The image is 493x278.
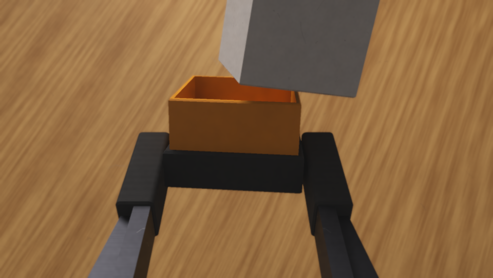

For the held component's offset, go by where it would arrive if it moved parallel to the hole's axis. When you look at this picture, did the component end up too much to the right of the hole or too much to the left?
right
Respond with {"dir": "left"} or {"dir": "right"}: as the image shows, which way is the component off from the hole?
{"dir": "right"}
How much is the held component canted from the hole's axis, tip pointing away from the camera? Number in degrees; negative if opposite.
0
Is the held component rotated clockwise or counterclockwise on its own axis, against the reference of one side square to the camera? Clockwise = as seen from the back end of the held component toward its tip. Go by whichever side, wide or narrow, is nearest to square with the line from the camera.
Counterclockwise
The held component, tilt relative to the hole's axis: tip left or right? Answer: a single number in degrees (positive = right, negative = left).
-8
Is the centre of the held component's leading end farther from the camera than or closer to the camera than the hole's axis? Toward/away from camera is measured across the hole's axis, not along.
Closer
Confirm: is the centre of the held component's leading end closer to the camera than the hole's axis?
Yes
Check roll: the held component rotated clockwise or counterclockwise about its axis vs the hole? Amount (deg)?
16° counterclockwise
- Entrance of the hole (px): (239, 87)
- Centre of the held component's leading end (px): (281, 78)
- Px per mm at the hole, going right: 3.5
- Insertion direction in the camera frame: [-0.02, 0.95, 0.31]
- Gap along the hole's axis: 4.2 mm
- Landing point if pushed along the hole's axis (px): (280, 93)
